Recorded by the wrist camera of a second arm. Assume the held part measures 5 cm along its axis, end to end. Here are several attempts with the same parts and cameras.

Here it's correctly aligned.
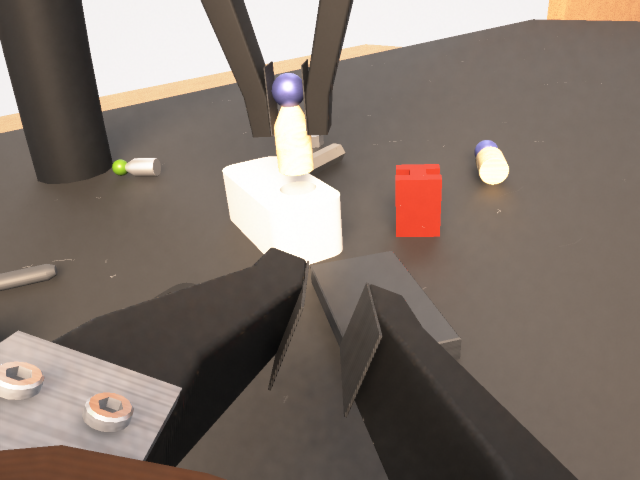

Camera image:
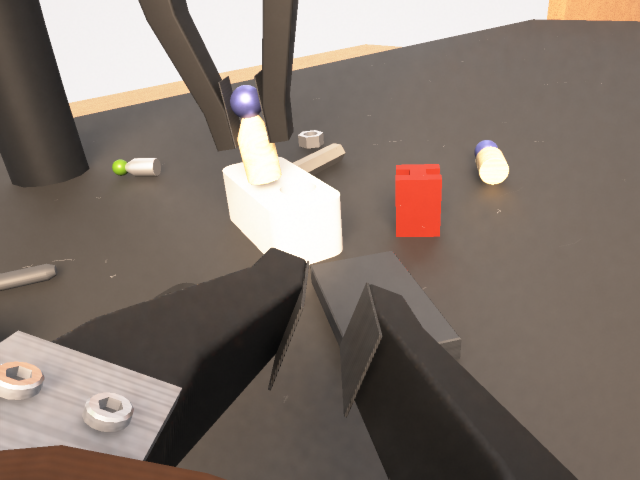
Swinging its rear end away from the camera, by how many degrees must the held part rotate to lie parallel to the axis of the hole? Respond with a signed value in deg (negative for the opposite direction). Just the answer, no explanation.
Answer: -2

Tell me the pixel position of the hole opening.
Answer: [298, 188]

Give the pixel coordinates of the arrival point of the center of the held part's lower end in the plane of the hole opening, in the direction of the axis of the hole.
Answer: [266, 188]

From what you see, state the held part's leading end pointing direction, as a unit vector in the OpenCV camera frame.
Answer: [0.18, 0.88, 0.43]

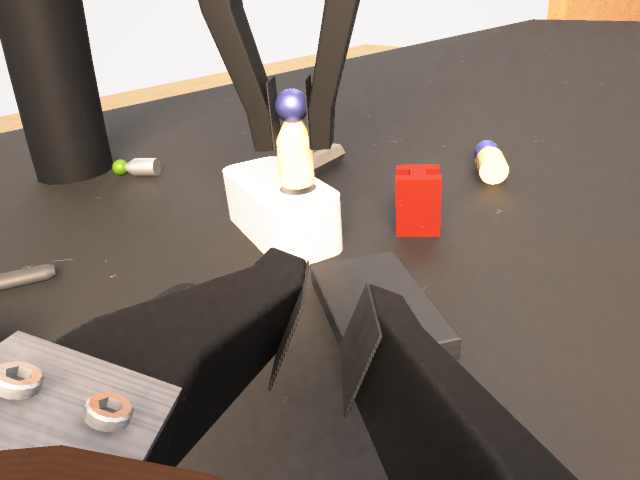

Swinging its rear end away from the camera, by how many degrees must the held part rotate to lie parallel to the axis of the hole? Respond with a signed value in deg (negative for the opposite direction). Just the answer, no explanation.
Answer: 4

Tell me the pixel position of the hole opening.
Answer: [298, 188]

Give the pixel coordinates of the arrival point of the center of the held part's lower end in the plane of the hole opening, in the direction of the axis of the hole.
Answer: [297, 188]

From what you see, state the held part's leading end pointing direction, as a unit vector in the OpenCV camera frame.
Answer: [0.04, 0.85, 0.52]

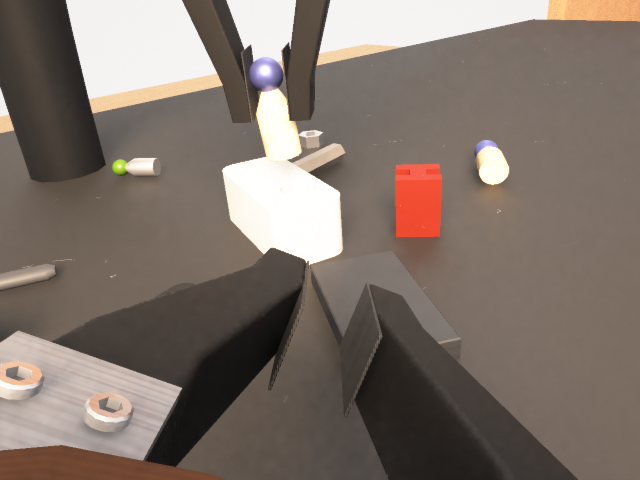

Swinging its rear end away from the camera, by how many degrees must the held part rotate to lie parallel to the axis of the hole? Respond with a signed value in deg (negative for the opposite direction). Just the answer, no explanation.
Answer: -1

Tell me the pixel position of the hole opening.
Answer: [298, 188]

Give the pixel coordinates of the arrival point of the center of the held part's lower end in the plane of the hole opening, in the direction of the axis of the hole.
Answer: [287, 188]

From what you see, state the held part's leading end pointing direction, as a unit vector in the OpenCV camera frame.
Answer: [0.18, 0.87, 0.45]

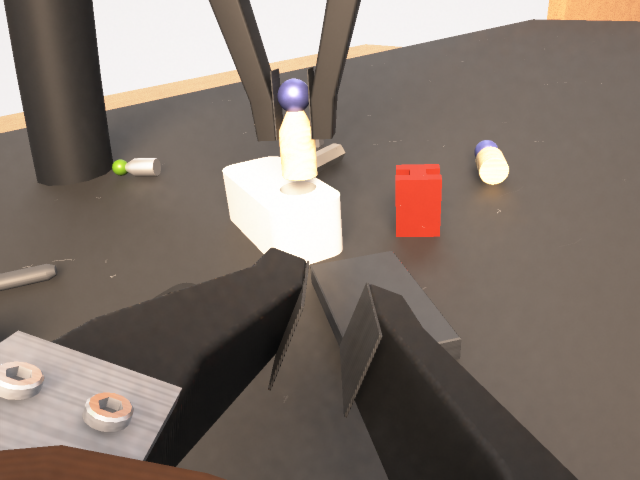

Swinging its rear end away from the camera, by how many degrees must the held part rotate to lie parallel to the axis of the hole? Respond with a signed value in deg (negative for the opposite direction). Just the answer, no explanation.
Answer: -5

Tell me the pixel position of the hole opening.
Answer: [298, 188]

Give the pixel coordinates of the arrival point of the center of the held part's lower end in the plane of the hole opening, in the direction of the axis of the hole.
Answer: [301, 188]

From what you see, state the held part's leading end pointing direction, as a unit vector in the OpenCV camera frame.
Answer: [0.05, 0.92, 0.38]
